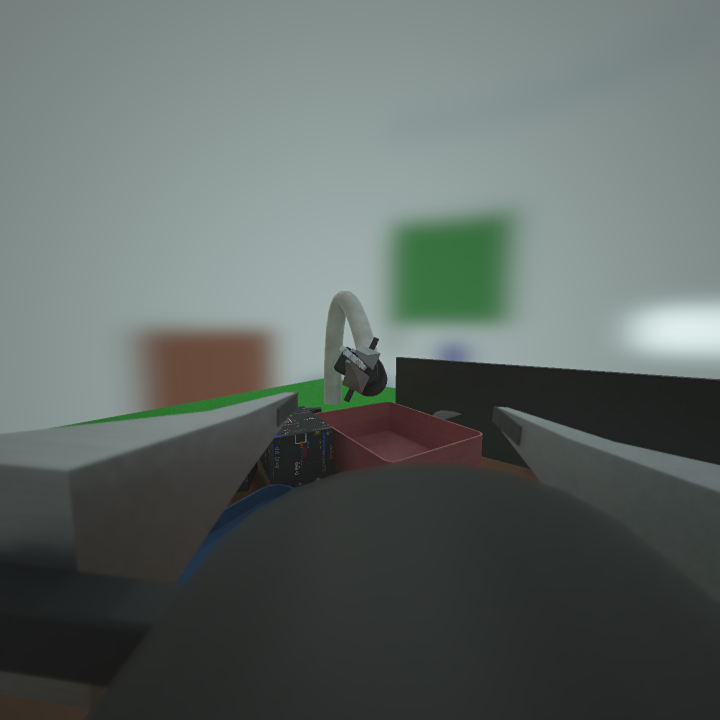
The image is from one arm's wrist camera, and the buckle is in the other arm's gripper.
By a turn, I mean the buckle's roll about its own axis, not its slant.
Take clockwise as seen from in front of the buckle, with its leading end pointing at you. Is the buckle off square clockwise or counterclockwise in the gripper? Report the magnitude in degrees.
clockwise, 11.3 degrees

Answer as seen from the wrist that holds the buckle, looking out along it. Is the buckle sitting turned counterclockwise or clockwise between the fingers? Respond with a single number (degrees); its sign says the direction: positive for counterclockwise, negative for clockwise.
11.3
